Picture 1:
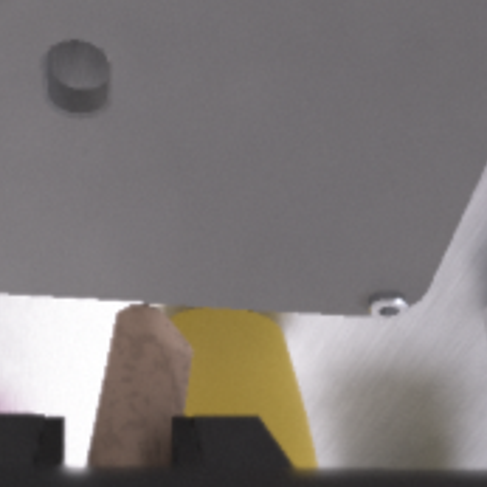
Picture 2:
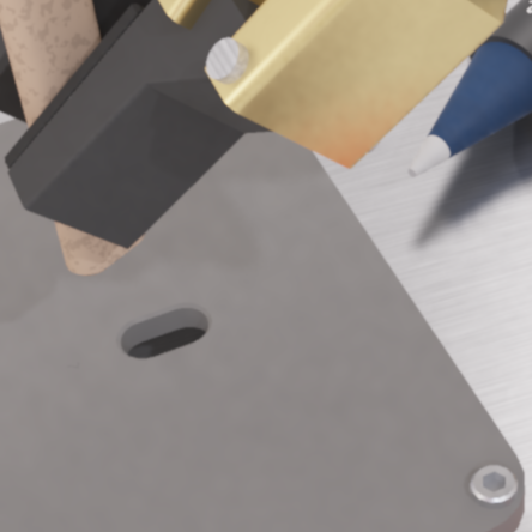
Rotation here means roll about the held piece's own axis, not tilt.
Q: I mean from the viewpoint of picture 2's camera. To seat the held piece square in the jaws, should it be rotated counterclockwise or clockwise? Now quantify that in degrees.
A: clockwise, 27°
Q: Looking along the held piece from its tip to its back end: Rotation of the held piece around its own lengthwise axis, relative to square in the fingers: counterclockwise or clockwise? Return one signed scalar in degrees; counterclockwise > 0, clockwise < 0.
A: -27
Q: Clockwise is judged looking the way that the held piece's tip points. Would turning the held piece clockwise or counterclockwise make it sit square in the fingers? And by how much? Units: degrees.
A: clockwise, 27°
